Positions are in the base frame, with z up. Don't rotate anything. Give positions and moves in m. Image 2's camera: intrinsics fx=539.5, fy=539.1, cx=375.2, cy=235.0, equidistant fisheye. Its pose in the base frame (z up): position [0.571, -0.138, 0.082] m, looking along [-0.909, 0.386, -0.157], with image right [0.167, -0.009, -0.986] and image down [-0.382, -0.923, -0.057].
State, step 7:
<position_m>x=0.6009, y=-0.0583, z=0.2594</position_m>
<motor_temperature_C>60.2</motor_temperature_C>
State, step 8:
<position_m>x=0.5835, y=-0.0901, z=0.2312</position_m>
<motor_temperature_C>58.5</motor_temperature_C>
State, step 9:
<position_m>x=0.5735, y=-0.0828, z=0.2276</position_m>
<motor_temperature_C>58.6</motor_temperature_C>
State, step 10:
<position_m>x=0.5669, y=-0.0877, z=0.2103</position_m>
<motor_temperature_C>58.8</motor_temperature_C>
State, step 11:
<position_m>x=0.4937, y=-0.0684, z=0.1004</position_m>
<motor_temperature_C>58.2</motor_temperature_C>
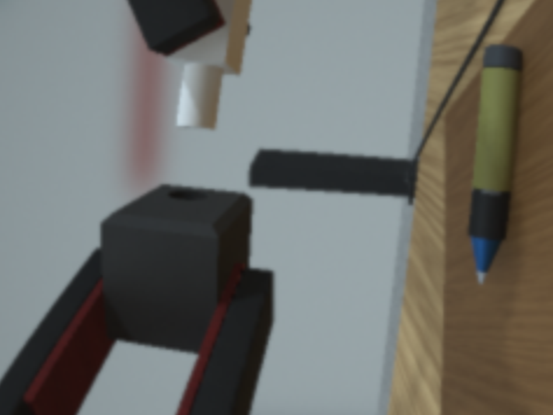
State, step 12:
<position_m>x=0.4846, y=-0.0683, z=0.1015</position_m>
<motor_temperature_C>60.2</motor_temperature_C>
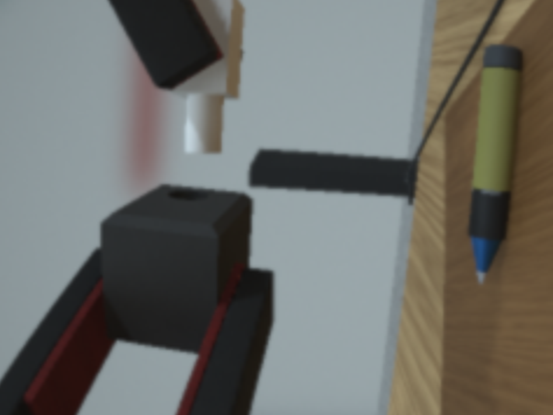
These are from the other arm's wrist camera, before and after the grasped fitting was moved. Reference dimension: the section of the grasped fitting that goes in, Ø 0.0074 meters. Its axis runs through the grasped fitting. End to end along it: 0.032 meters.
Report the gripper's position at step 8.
x=0.5835, y=-0.0901, z=0.2312
